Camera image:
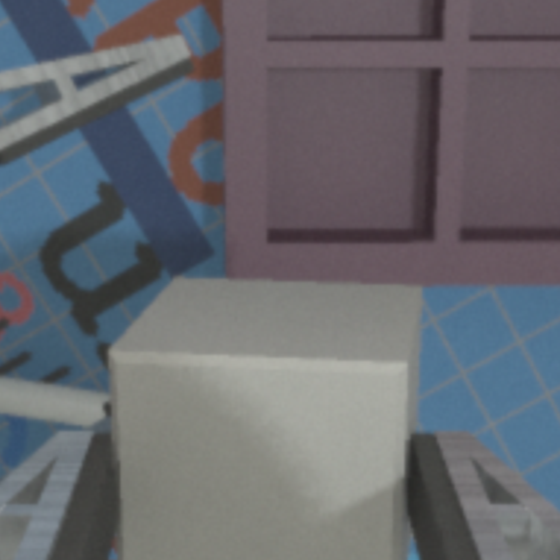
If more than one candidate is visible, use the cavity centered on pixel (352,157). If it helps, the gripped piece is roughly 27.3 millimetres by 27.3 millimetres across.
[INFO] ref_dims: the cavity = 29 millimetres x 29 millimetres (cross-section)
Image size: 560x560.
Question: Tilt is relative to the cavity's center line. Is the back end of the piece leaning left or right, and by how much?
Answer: Left, 11°
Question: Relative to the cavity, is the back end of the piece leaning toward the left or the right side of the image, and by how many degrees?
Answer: Toward the left side, 11 degrees
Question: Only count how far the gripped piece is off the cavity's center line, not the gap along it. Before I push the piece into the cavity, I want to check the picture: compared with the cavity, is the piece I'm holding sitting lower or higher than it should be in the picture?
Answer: lower
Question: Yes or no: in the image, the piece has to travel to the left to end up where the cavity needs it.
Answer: No
